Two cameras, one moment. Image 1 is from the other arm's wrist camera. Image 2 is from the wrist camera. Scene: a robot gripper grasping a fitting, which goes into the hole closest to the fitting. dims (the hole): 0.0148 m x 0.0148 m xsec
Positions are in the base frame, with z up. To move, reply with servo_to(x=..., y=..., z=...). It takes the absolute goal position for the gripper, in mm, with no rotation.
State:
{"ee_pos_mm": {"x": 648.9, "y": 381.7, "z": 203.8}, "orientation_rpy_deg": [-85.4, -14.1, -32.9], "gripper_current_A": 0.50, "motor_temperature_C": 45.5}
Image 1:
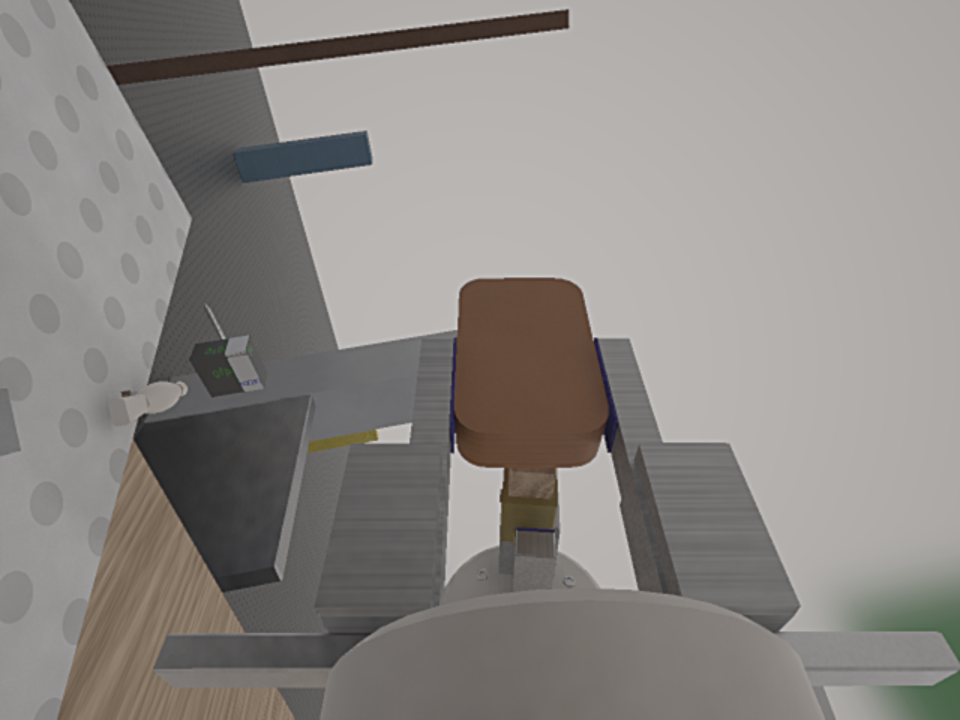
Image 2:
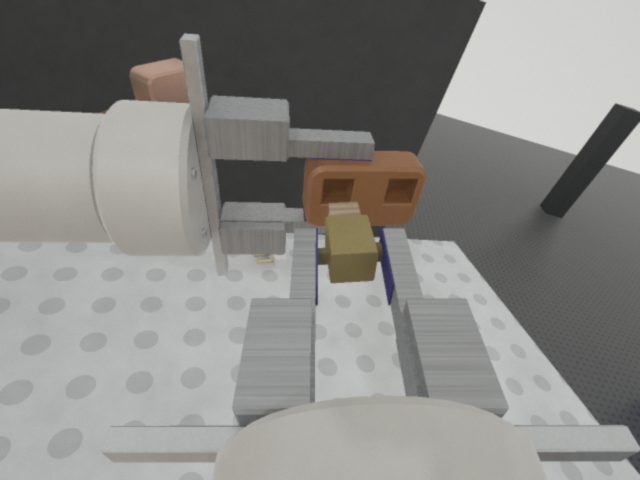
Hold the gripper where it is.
servo_to(x=648.9, y=381.7, z=203.8)
